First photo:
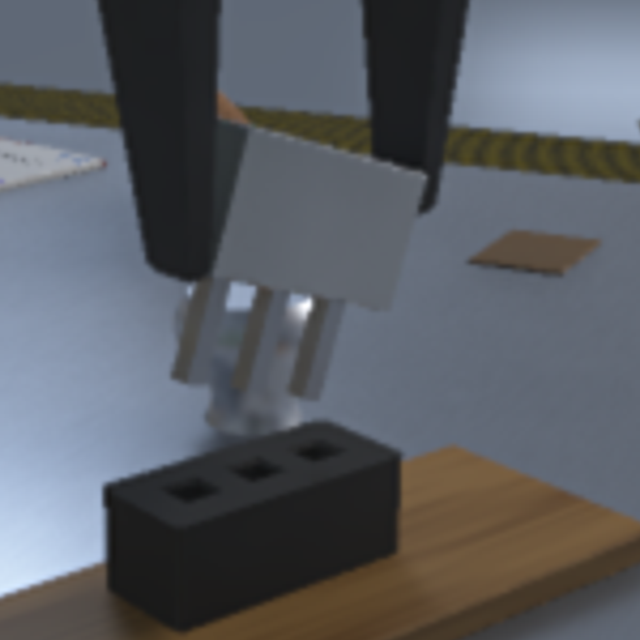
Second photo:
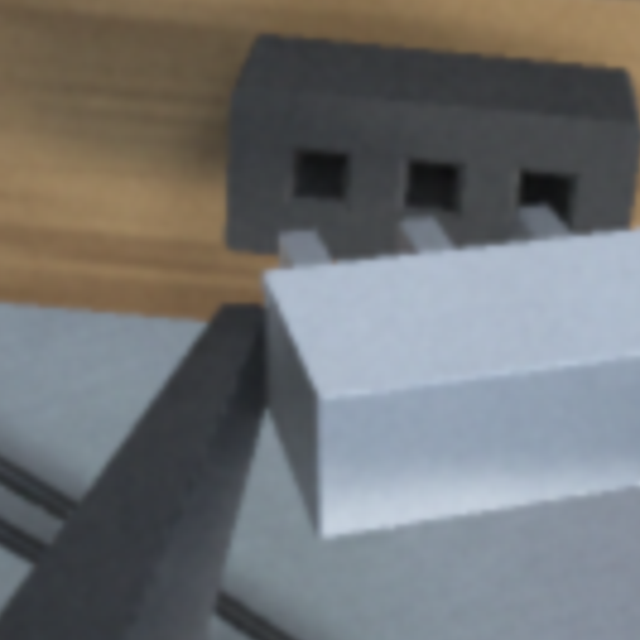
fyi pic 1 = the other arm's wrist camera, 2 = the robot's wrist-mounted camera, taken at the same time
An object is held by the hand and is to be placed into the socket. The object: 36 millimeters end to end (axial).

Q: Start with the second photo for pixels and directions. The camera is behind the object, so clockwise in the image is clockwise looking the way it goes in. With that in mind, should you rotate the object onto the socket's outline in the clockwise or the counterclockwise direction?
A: Rotate it in the clockwise direction.
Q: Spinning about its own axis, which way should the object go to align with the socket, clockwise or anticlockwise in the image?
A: It should go clockwise.
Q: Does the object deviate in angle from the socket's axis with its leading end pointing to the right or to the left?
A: Left
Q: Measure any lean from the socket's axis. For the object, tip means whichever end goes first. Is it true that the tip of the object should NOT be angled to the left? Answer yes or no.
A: yes
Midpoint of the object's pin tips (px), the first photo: [247, 390]
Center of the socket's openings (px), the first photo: [255, 469]
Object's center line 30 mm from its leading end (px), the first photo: [300, 188]
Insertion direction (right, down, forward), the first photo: [0.01, 0.91, 0.41]
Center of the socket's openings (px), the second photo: [430, 189]
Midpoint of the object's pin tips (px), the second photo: [415, 235]
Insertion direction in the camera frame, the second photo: [0.02, -0.39, 0.92]
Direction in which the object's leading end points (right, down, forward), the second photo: [-0.31, -0.38, 0.87]
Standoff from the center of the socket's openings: 13 mm
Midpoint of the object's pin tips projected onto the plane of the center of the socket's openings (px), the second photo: [420, 182]
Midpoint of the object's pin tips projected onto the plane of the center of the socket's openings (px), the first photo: [247, 469]
